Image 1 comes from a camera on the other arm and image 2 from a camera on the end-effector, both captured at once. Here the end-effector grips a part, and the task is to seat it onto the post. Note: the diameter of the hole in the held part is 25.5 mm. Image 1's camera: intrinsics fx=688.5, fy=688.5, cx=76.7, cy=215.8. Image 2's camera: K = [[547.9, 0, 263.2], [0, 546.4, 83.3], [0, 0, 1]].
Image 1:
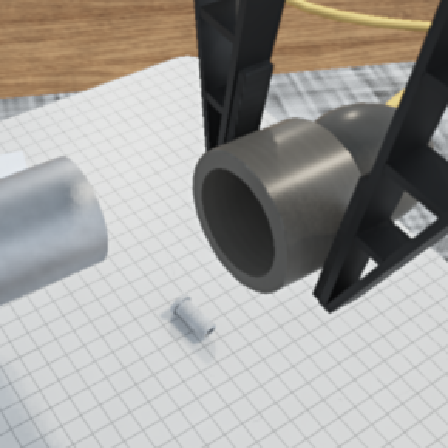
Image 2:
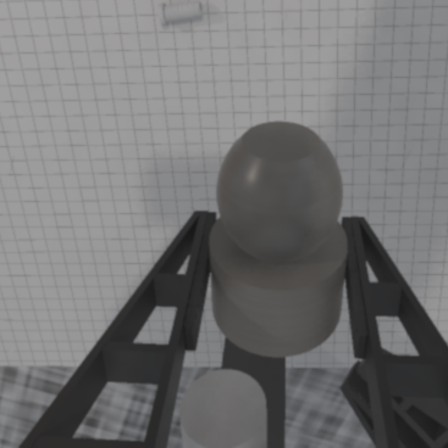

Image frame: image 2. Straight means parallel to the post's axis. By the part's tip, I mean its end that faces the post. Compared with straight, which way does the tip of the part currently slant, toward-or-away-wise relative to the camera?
Away from the camera
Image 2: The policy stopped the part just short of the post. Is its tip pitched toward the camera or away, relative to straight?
Its tip is pitched away from the camera.
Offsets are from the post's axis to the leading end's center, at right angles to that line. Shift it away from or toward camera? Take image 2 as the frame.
Toward
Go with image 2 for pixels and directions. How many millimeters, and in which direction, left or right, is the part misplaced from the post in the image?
15 mm, right
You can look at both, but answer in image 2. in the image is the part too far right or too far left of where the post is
too far right
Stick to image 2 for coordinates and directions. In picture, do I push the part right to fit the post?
No
